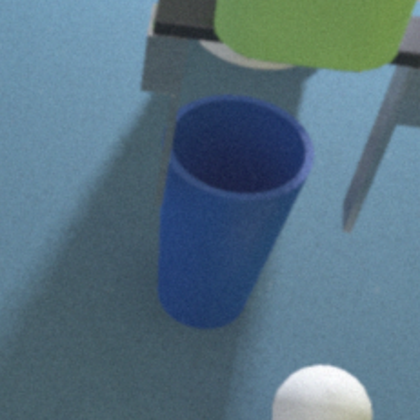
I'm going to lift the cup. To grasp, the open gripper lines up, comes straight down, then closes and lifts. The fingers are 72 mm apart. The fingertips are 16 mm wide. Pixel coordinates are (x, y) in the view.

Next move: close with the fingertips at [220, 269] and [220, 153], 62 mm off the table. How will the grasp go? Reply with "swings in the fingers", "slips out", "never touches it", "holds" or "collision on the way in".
holds
